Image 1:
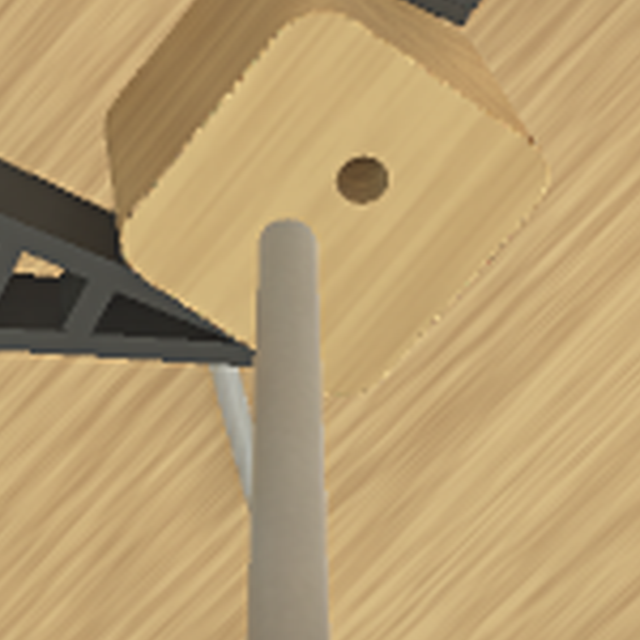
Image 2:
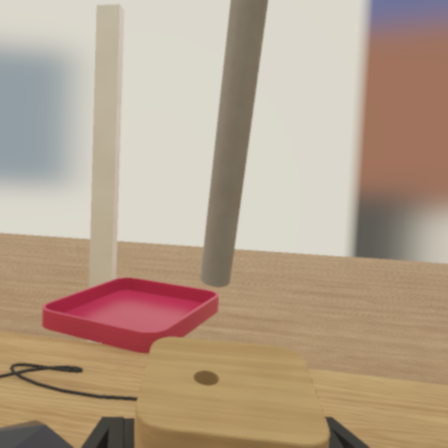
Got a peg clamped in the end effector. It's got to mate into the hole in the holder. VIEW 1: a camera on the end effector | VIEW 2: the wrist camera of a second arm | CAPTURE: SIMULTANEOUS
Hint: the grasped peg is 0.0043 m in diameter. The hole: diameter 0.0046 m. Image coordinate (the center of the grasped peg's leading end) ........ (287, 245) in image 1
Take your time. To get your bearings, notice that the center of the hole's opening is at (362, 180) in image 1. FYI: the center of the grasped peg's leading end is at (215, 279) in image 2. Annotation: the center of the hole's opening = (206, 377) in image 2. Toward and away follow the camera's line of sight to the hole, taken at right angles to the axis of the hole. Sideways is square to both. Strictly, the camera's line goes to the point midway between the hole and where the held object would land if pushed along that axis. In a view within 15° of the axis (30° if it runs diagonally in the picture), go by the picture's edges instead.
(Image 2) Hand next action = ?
Swing the peg's back end 3.8° left and 8.2° away from the camera, pivoting on its leading end. Shift the peg 1 mm left and 12 mm away from the camera. Then slide it straight in.
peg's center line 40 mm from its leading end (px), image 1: (288, 581)
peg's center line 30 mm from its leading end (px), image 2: (241, 62)
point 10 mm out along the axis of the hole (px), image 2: (208, 326)
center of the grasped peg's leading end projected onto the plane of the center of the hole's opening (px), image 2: (208, 424)
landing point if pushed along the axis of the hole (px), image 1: (244, 108)

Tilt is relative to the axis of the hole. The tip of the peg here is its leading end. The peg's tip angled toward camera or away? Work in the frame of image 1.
away

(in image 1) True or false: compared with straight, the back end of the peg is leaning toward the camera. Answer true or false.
true
